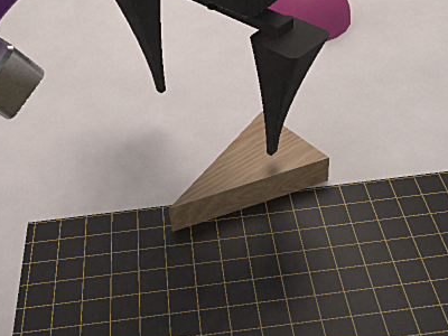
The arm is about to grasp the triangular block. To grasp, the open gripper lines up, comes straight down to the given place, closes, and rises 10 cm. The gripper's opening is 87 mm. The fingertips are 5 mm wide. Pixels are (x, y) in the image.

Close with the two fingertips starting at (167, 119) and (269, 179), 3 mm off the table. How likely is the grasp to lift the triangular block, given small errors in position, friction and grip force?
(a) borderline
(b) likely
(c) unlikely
c
